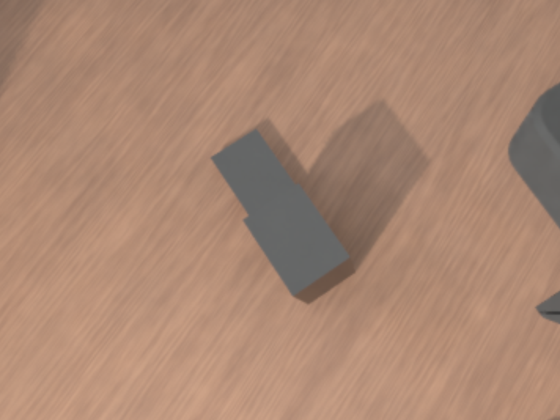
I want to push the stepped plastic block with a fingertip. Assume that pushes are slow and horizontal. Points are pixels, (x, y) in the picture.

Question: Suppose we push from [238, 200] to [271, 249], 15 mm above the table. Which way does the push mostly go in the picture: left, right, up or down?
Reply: down

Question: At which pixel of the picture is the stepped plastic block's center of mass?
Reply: [296, 236]

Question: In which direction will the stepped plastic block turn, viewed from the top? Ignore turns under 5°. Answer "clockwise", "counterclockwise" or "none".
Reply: counterclockwise
